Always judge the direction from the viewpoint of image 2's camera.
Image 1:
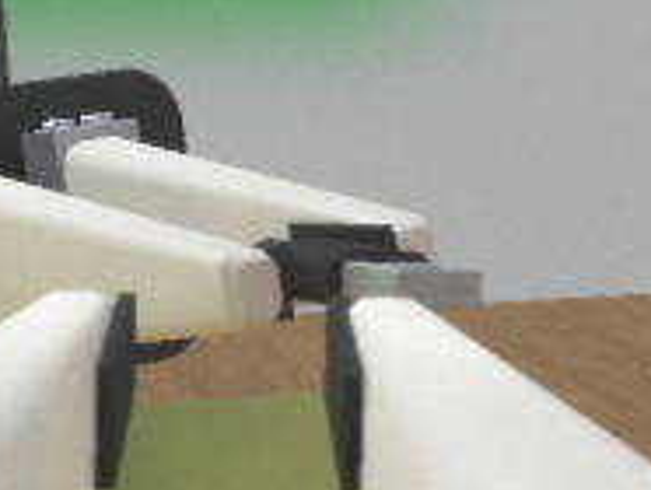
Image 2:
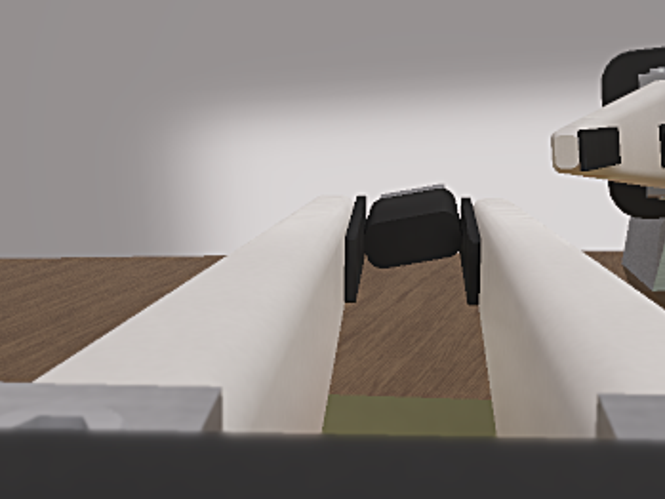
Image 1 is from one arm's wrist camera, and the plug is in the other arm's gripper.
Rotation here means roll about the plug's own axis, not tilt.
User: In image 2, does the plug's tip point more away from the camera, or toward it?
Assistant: Away
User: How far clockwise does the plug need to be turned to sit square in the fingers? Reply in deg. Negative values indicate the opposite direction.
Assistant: 11
